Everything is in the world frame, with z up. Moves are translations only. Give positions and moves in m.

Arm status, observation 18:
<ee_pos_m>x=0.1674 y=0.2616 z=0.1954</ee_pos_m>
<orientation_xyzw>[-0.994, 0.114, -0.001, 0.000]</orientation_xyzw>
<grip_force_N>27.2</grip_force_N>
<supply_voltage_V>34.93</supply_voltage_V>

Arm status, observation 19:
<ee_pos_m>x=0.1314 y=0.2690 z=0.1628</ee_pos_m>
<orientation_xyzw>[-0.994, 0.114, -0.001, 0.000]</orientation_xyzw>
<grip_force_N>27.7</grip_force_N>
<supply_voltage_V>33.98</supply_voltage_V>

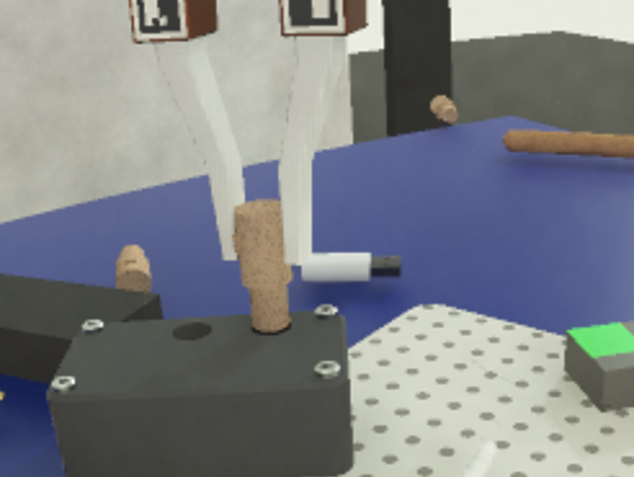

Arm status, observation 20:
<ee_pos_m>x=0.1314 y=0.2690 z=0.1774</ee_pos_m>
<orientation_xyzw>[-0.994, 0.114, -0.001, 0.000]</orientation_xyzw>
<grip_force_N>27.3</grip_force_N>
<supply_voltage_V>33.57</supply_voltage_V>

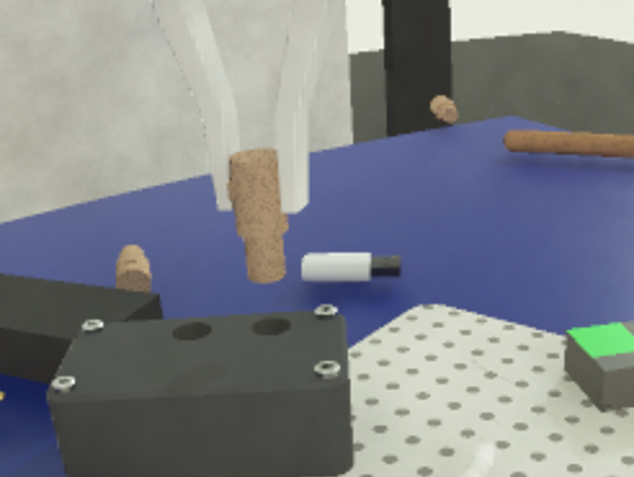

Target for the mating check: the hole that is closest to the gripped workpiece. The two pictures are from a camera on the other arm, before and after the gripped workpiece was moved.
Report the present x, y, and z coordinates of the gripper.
x=0.1314 y=0.2690 z=0.1774
